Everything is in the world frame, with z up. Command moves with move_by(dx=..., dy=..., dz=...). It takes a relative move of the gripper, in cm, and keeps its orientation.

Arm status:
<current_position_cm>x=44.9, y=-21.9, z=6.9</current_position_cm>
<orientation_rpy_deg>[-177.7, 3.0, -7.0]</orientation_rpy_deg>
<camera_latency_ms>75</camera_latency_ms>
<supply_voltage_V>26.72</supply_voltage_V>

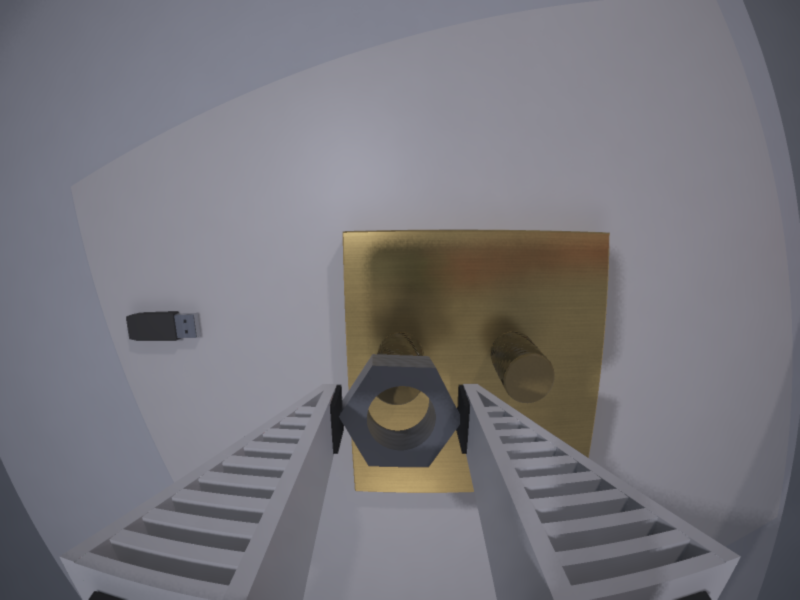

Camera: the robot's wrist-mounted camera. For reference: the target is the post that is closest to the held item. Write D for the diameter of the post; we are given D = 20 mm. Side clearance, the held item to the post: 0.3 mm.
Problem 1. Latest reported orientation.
[-177.7, 3.0, -7.0]

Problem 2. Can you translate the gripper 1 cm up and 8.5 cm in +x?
move_by(dx=8.5, dy=0.0, dz=1.0)
